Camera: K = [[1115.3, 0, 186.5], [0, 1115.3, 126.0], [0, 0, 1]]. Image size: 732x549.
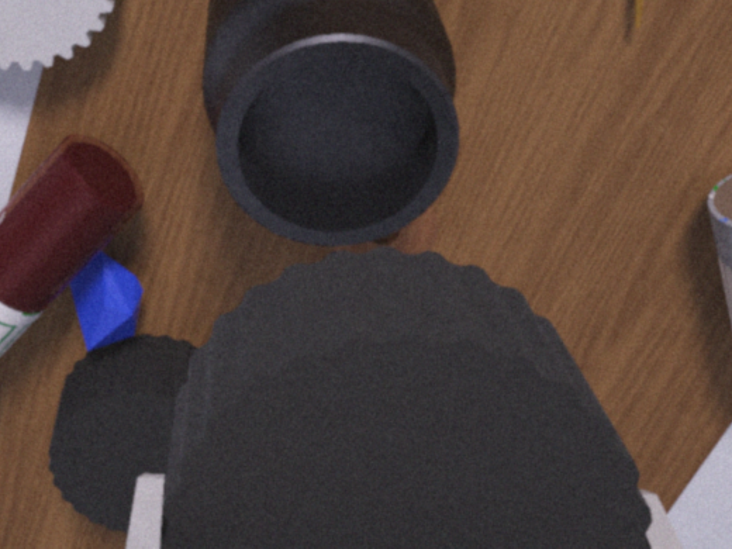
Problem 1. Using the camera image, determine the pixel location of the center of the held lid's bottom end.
(378, 438)

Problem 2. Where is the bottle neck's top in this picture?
(337, 148)

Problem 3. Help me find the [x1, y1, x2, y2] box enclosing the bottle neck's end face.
[220, 41, 455, 245]

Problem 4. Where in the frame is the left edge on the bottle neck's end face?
(222, 164)

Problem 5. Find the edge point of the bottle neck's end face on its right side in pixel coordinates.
(455, 131)

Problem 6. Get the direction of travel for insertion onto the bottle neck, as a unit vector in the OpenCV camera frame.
[0.05, -0.47, 0.88]

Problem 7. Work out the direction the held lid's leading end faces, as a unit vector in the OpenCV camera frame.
[0.06, -0.27, 0.96]

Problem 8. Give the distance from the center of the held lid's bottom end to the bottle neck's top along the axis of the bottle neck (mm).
75.7 mm

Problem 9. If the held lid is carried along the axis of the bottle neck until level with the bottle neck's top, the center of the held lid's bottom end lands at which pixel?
(337, 152)

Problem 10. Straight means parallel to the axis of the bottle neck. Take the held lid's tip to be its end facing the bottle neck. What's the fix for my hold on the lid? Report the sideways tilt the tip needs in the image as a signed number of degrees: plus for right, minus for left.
2°

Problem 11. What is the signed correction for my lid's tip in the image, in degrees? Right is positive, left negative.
2°

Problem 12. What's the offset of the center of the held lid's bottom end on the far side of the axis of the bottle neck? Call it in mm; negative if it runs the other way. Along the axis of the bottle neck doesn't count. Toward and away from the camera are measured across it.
1.0

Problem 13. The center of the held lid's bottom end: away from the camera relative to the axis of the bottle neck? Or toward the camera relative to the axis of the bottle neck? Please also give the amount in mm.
away, 1.0 mm

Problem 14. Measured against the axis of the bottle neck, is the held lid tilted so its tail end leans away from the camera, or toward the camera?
toward

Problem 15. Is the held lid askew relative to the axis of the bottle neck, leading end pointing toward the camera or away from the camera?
away
